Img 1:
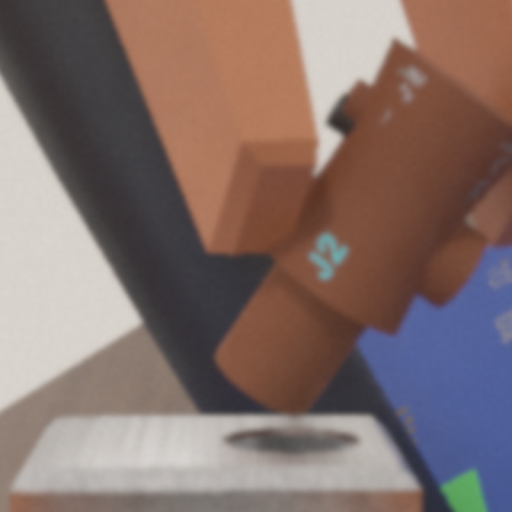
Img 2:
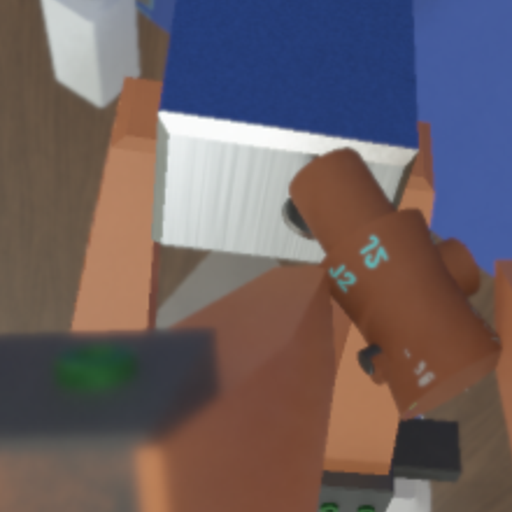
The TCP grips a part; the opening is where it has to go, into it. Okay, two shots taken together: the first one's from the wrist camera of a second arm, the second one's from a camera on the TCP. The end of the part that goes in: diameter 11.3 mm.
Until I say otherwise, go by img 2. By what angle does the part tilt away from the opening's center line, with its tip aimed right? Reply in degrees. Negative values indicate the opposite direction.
-31
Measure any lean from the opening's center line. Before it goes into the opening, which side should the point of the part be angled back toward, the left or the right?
It should be angled back toward the right.
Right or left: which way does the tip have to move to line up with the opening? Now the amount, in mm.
Right, 1 mm
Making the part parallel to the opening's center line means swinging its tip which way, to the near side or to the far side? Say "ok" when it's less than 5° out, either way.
Far side
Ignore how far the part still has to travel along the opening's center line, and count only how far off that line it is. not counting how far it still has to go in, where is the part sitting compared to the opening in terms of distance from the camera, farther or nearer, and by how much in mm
nearer, 13 mm
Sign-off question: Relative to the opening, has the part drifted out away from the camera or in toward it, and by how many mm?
In toward the camera, 13 mm
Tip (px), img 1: (259, 385)
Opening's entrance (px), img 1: (291, 439)
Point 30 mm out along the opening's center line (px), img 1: (295, 110)
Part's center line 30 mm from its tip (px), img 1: (434, 134)
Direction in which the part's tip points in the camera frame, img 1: [-0.54, 0.74, 0.40]
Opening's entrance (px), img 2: (326, 214)
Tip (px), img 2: (322, 171)
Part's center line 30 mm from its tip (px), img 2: (436, 353)
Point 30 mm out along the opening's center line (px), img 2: (322, 388)
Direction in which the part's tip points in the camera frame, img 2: [-0.52, -0.82, 0.23]
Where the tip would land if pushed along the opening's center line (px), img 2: (323, 154)
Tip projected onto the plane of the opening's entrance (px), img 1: (259, 415)
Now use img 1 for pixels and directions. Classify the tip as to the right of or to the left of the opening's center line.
Left
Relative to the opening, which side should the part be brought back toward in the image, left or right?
Right
